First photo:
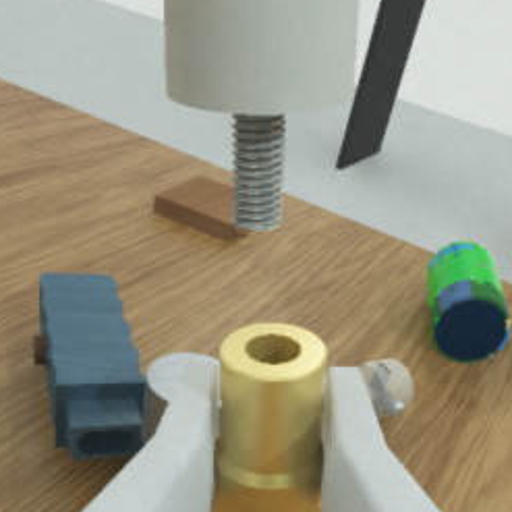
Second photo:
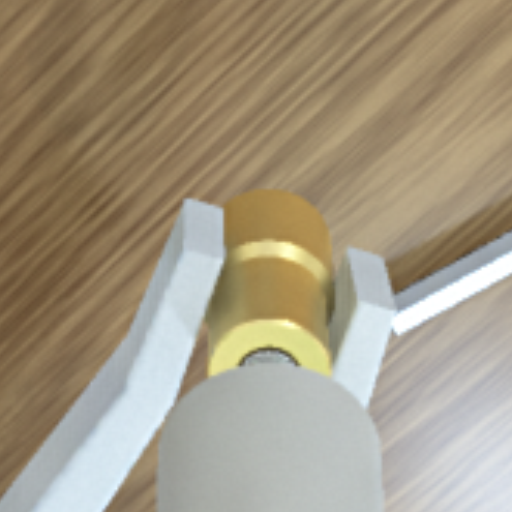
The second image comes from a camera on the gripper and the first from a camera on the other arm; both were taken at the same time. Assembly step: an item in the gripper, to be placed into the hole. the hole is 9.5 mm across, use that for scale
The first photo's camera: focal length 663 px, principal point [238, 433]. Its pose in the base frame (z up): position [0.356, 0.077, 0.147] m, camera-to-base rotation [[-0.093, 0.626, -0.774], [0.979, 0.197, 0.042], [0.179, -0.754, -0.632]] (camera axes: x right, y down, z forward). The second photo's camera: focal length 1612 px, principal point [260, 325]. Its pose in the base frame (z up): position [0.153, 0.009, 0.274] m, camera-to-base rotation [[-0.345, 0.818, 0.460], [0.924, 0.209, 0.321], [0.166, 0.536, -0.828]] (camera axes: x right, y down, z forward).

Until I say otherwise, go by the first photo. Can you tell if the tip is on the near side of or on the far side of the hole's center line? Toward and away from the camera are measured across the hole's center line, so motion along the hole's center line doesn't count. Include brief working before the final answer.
The first photo: tip at [257, 222], hole at [273, 348]
The second photo: tip at [268, 376], hole at [268, 375]
Let g be the gap along the axis, d the offset away from the first photo's camera, and s the offset to the right in the first photo
s ≈ -3.2 mm
In the first photo it looks 19.8 mm out along the axis: 0.85 g + 0.53 d + 0.01 s = 19.8
In the second photo it looks 0.1 mm out along the axis: 0.52 g - 0.81 d + 0.27 s = 0.1
Solving: g = 17.2 mm, d = 9.8 mm
Answer: Far side
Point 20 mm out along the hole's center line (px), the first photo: [278, 230]
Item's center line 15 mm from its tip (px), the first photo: [259, 121]
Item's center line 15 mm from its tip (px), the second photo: [269, 440]
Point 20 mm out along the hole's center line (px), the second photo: [269, 454]
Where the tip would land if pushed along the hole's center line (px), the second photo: [268, 311]
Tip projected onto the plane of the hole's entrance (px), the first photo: [255, 318]

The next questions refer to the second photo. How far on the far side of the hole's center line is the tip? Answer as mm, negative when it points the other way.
-10.3

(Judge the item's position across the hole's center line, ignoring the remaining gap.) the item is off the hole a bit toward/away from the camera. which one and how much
toward, 10.3 mm

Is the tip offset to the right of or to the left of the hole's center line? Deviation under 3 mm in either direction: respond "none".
none
